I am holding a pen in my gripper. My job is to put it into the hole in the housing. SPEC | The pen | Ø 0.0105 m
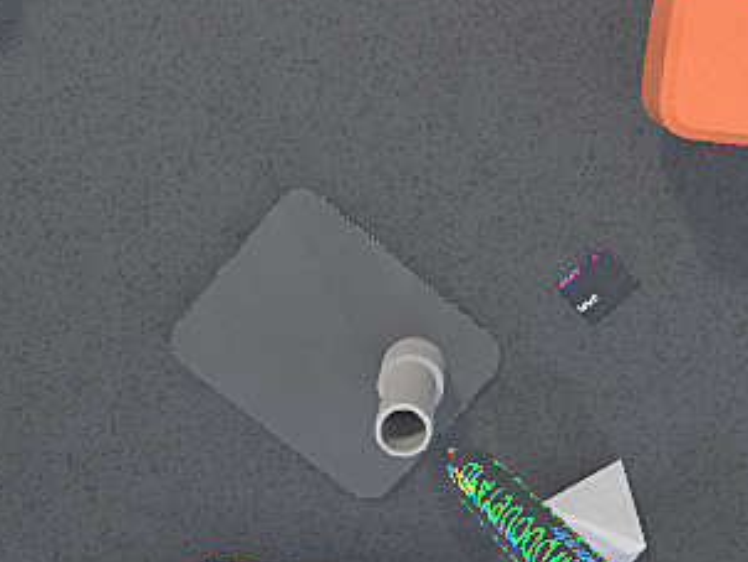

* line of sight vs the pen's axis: 25°
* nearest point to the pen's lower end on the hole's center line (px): (391, 501)
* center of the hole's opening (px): (403, 431)

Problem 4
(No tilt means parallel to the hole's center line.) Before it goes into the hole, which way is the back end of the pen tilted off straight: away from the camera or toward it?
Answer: The back end is tilted 6° toward the camera.
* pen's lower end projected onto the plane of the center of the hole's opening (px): (454, 387)

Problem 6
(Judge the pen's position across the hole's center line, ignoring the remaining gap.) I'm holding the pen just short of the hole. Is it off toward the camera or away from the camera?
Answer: It's off toward the camera.

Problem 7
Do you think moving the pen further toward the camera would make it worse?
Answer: Yes
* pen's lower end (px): (451, 451)

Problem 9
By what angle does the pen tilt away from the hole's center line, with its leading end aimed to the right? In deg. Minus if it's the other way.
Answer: -18

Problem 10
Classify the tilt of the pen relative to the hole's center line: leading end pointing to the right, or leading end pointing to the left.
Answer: left
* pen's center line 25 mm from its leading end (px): (490, 491)

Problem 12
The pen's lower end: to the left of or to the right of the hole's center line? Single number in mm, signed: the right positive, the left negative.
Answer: 11

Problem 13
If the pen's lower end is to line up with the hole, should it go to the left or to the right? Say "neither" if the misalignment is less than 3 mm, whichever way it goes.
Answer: left
